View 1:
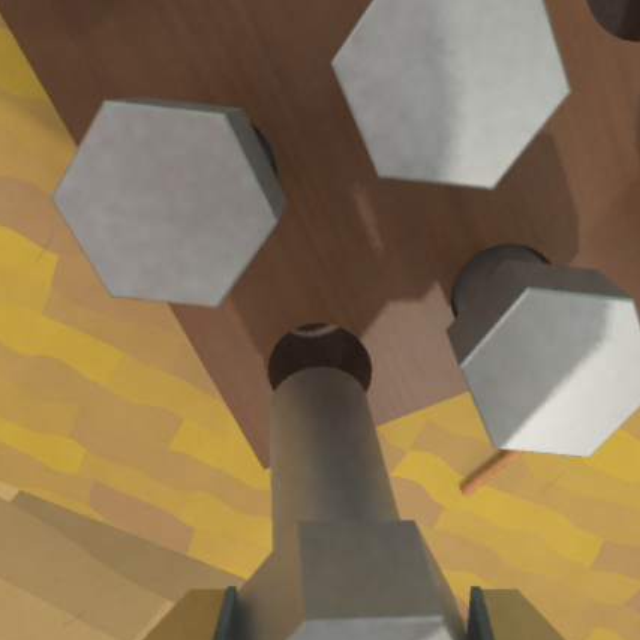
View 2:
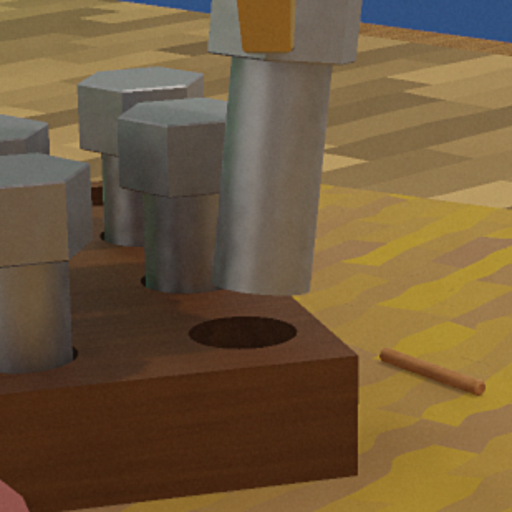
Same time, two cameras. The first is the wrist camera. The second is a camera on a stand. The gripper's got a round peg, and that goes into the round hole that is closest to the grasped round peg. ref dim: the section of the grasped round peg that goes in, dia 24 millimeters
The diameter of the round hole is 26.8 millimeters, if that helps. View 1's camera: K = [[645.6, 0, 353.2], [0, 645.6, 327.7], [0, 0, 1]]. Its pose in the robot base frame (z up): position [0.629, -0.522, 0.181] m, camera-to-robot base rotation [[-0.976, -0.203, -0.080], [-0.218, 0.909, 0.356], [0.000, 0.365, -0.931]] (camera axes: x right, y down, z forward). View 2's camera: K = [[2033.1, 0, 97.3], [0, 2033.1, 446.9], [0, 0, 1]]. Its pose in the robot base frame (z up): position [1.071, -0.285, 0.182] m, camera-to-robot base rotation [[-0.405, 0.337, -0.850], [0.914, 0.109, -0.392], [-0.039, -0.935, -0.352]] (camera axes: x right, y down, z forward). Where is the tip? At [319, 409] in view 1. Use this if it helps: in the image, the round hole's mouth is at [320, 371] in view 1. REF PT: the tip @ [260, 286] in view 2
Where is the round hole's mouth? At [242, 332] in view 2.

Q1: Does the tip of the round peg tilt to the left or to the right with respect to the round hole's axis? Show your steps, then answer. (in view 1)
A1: Tip at [319, 409]
50 mm back along its center line: [342, 569]
If it were straight, that would be at [304, 551]
The difference has a component of 40.2 px to the right
At about 5.82 px/mm, that's 40.2 / 5.82 = 6.9 mm
Its tail end leans asin(6.9 / 50) = 8° that way, so its tip points to the left
Final answer: left
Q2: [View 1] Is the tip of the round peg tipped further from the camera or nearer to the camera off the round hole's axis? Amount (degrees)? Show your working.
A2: If it were straight, the round peg would be seen about 29° from end-on
It's seen about 34° from end-on
Its tail end leans 34 - 29 = 5° further from the camera, so its tip points nearer to the camera
Final answer: 5° nearer
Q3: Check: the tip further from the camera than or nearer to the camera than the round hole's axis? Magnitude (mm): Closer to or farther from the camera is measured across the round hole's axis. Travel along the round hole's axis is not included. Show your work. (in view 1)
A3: View 1: tip at [319, 409], round hole at [320, 371]
View 2: tip at [260, 286], round hole at [242, 332]
Let g be the gap along the axis, d the offset away from view 1's camera, and s the offset to the right in view 1
s ≈ 0.8 mm
In view 1 it looks 9.1 mm out along the axis: 0.43 g + 0.9 d = 9.1
In view 2 it looks 11.1 mm out along the axis: 0.95 g - 0.07 d + 0.29 s = 11.1
Solving: g = 11.8 mm, d = 4.5 mm
Final answer: 4.5 mm further
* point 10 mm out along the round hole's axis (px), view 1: [318, 389]
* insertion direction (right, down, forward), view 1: [0.00, -0.36, 0.93]
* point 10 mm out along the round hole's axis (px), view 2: [242, 293]
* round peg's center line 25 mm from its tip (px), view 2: [270, 183]
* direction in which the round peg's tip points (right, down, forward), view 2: [-0.07, 0.97, 0.25]
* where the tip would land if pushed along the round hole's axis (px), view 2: [261, 332]
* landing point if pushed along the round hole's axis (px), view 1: [321, 387]
